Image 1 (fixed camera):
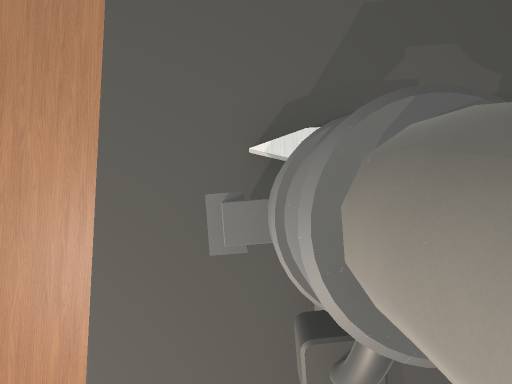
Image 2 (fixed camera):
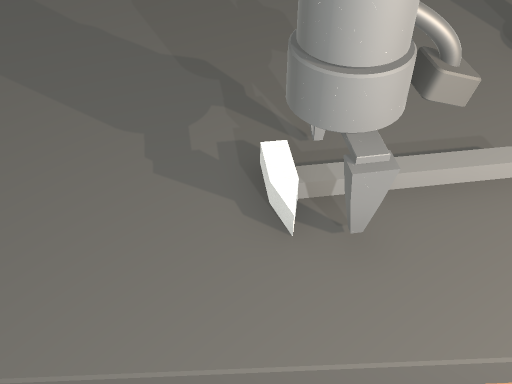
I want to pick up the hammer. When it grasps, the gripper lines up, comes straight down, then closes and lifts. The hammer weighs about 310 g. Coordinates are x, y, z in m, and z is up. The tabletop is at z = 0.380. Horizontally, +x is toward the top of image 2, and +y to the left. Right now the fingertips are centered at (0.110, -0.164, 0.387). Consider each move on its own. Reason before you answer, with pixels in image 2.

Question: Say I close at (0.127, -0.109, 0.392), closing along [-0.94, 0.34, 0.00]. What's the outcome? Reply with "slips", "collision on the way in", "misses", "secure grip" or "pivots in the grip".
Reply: Open fingertips: (243, 202) and (284, 125)
Their height above the table: 0.012 m
Way in: clear.
The fingers overlap it by 0.010 m from their tips.
They meet a corner or a slope.
That's too steep for friction to hold.
Answer: slips

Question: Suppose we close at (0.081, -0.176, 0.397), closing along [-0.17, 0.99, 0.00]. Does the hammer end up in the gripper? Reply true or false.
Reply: Open fingertips: (287, 203) and (420, 187)
Their height above the table: 0.017 m
Way in: a finger hits the hammer at (288, 201).
Answer: false

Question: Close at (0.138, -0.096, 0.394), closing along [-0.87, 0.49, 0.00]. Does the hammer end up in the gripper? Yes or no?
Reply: Open fingertips: (216, 187) and (278, 118)
Their height above the table: 0.014 m
Way in: clear.
Between the pads: nothing. They close 0.003 m to the side of it.
Answer: No
